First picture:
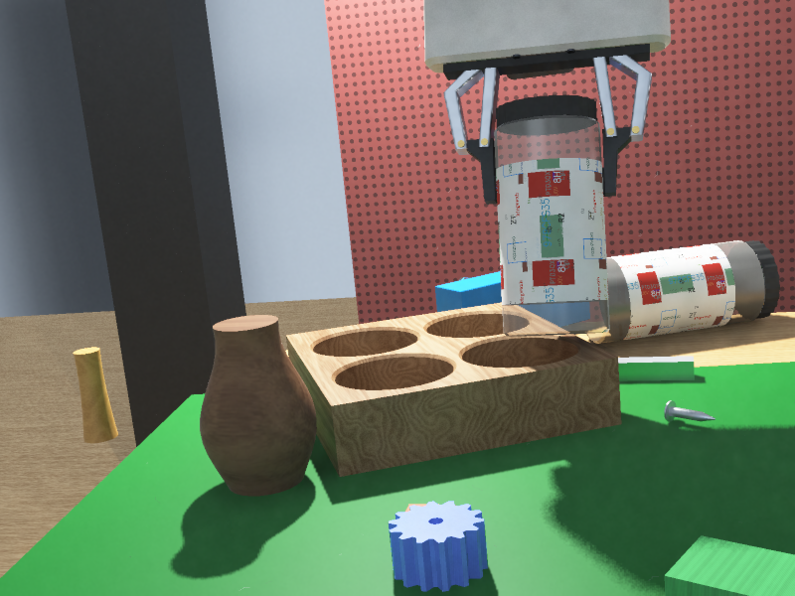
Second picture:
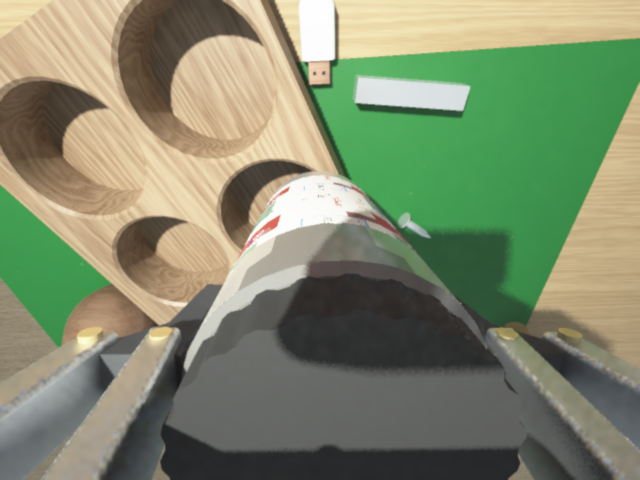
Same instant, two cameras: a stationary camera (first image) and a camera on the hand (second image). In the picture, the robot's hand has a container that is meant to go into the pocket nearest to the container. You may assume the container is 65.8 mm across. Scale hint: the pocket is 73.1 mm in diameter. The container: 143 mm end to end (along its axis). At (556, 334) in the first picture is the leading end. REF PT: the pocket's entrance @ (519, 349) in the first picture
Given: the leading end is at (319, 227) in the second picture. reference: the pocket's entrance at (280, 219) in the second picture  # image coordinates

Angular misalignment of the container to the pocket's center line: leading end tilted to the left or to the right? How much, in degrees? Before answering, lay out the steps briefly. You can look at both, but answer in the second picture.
Leading end at (319, 227)
50 mm back along its center line: (322, 259)
If it were straight, that would be at (322, 282)
The difference has a component of 1.5 px to the left
At about 2.18 px/mm, that's 1.5 / 2.18 = 0.7 mm
Its tail end leans asin(0.7 / 50) = 1° that way, so its leading end points to the right
So: Right, 1 degree
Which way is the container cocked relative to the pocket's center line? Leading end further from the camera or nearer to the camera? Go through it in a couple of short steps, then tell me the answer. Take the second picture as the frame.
If it were straight, the container would be seen about 31° from end-on
It's seen about 17° from end-on
Its tail end leans 31 - 17 = 14° nearer to the camera, so its leading end points further from the camera
So: Further
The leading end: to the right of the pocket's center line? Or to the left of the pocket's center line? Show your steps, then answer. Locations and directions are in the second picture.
Leading end at (319, 227), pocket at (280, 219)
Gap along the axis ≈ 9.2 mm
Pushed straight in, it lands at (318, 219)
Its miss has a component of 38.3 px to the right
Scale that way ≈ 1.62 px/mm
Offset = 38.3 / 1.62 = 23.6 mm
So: Right
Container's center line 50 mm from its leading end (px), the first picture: (552, 254)
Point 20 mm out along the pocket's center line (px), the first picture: (517, 319)
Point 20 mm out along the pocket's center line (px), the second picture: (277, 237)
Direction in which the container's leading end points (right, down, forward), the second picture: [-0.03, -0.35, 0.93]
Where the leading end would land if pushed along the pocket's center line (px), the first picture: (557, 348)
